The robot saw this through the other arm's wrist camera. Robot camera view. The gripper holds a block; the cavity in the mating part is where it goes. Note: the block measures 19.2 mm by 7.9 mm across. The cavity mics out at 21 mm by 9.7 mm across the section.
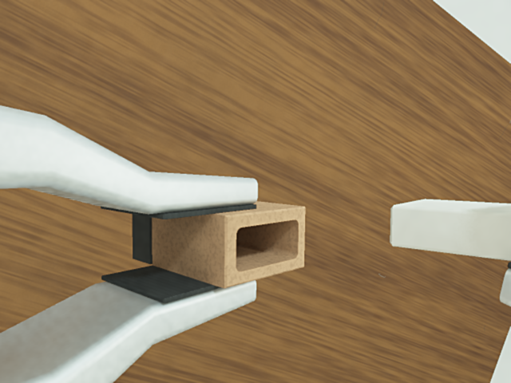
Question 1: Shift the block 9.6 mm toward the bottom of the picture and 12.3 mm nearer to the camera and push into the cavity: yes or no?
No. Tilt the block's back end 5 deg nearer to the camera, pivoting on its leading end. Then make that move, and slide it straight in.

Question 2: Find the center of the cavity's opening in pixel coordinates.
(269, 244)

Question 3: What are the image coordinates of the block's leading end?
(407, 220)

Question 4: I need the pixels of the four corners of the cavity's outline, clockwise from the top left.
(236, 228), (298, 219), (298, 257), (235, 273)

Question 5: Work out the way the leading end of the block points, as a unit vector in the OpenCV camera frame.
[-0.78, -0.04, 0.63]

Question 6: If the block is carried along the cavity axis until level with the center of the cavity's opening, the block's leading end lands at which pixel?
(307, 209)

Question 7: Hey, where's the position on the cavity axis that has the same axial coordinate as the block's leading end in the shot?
(372, 264)
